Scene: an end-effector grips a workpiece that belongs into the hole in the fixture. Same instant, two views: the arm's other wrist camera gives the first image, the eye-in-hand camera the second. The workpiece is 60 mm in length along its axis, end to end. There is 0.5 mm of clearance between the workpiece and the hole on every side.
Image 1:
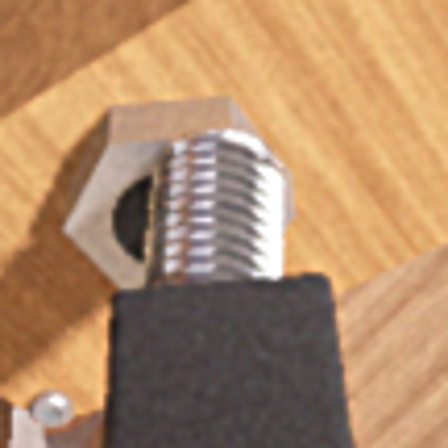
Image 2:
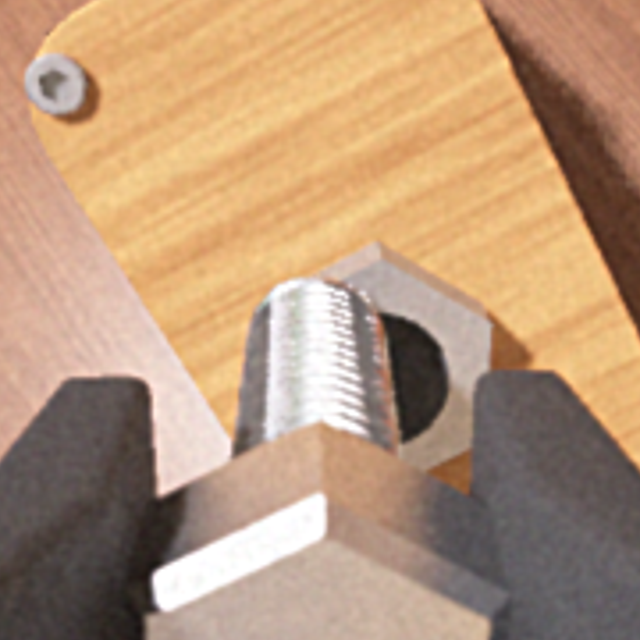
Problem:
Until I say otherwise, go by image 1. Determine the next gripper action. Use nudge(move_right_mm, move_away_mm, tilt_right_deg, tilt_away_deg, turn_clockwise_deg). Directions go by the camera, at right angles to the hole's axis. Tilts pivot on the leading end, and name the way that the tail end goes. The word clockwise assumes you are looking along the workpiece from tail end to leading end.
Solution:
nudge(-5.1, 7.3, 4, 0, 0)
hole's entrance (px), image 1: (178,222)
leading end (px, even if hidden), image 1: (218,178)
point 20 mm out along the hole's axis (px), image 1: (180,336)
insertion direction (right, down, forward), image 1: [0.01, -0.75, 0.66]
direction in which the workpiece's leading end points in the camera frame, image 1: [0.07, -0.75, 0.66]
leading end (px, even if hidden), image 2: (316,339)
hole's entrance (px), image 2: (376,382)
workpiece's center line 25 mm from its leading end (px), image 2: (316,443)
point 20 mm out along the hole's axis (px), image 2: (388,455)
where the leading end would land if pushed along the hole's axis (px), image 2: (316,337)
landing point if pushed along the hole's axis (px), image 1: (218,174)
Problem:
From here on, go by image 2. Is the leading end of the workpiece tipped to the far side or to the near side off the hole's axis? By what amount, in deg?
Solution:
4 degrees to the near side
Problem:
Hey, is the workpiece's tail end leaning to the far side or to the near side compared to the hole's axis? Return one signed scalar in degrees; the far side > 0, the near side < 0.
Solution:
4
